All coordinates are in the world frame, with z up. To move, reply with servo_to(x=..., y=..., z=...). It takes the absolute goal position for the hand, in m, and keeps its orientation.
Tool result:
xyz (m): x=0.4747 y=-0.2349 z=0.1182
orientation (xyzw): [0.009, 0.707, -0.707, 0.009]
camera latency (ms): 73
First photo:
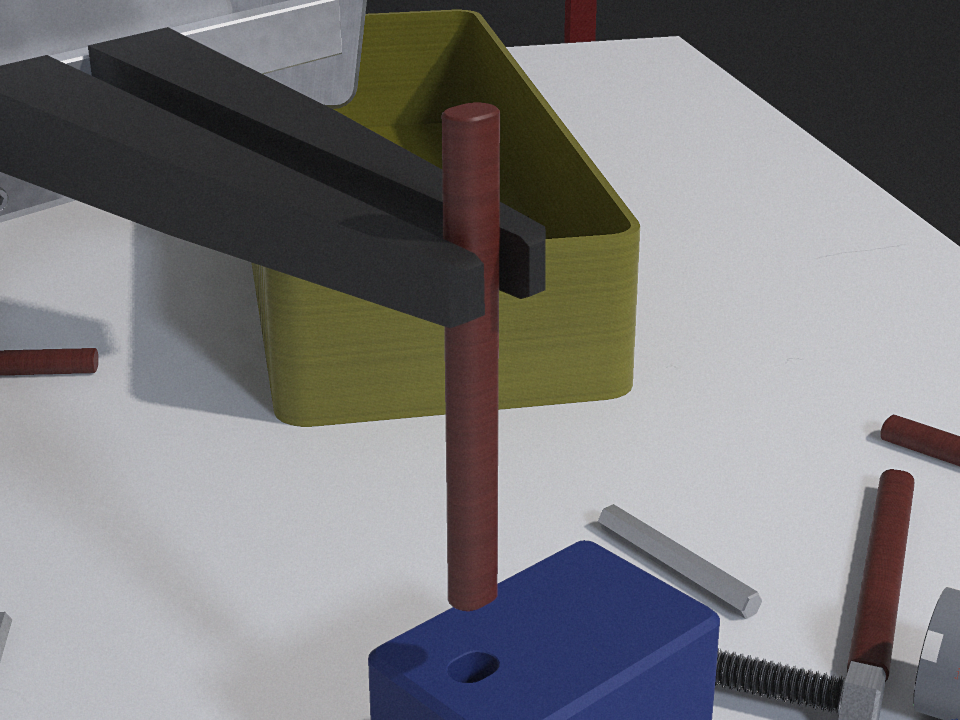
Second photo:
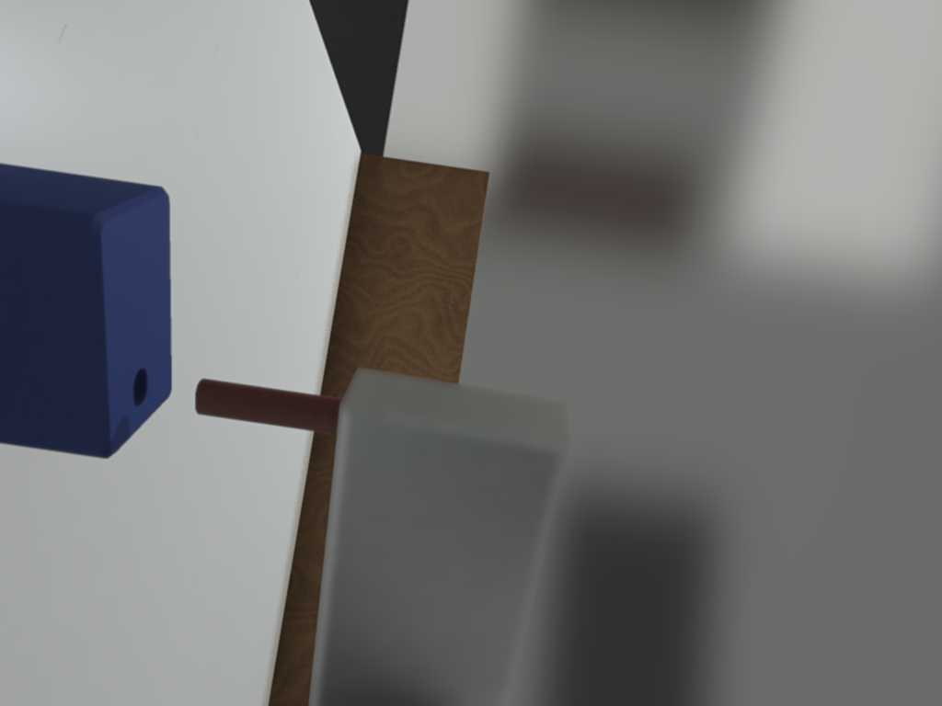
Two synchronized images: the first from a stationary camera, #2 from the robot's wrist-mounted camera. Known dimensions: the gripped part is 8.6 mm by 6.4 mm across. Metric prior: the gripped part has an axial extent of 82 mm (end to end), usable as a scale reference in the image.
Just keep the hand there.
servo_to(x=0.4747, y=-0.2349, z=0.1182)

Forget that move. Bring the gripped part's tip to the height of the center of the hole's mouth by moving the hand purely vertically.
servo_to(x=0.4747, y=-0.2349, z=0.1046)
